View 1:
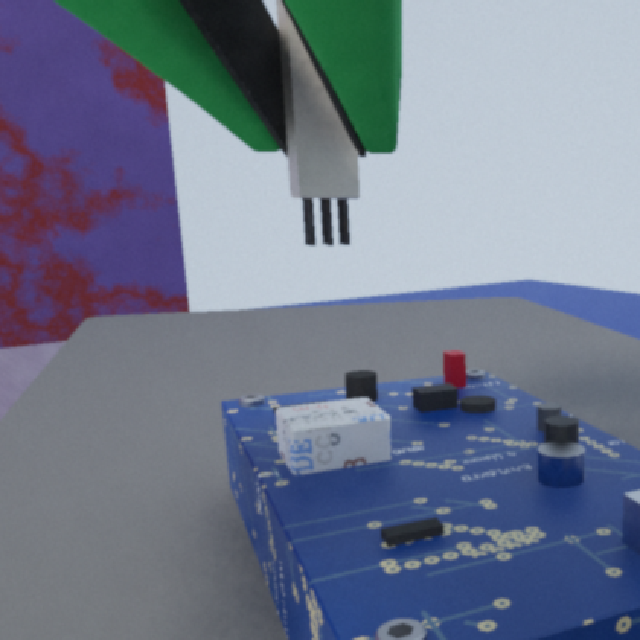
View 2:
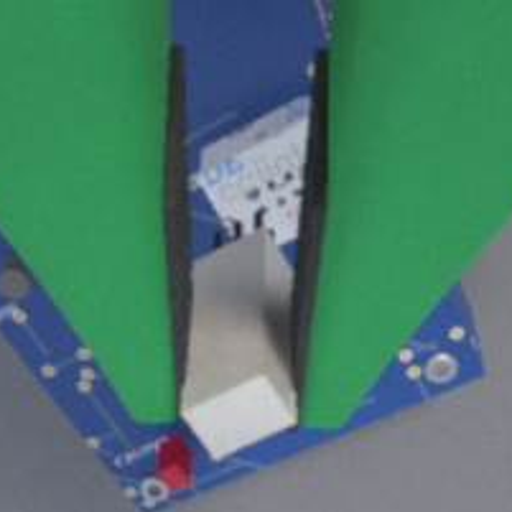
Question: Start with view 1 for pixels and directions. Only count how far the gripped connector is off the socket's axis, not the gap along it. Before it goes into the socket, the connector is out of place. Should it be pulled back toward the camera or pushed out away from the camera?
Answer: Pushed out
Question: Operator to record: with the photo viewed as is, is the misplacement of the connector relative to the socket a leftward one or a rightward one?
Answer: Rightward
